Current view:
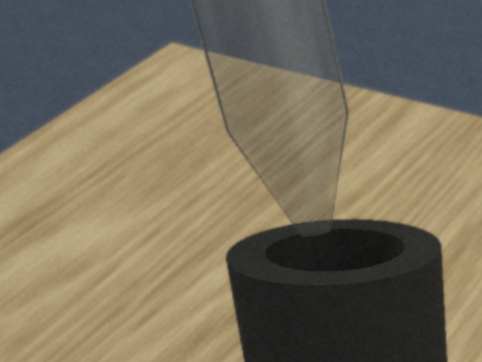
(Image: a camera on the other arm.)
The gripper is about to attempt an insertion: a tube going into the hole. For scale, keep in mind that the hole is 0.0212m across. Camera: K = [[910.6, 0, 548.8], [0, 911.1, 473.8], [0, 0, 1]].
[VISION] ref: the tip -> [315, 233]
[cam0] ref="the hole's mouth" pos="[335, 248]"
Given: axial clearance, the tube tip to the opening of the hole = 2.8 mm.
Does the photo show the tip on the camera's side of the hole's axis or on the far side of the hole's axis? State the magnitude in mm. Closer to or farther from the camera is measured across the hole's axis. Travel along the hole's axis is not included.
Camera's side, 0.8 mm
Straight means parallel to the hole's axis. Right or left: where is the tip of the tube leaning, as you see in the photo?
right
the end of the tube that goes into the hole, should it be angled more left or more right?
left
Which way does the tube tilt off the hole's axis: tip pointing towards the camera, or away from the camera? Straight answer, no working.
Towards
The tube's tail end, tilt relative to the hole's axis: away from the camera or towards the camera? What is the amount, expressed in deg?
Away, 9.0°
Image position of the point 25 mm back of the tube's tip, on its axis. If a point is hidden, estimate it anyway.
[271, 53]
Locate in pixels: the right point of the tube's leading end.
[330, 230]
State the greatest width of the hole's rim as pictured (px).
140 px
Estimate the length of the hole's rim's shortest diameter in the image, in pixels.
42 px
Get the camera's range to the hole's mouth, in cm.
14.9 cm
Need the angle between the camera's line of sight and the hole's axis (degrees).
72.7°
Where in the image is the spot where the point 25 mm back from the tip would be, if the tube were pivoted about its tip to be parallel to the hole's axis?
[293, 52]
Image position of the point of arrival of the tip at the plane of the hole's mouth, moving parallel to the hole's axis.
[318, 251]
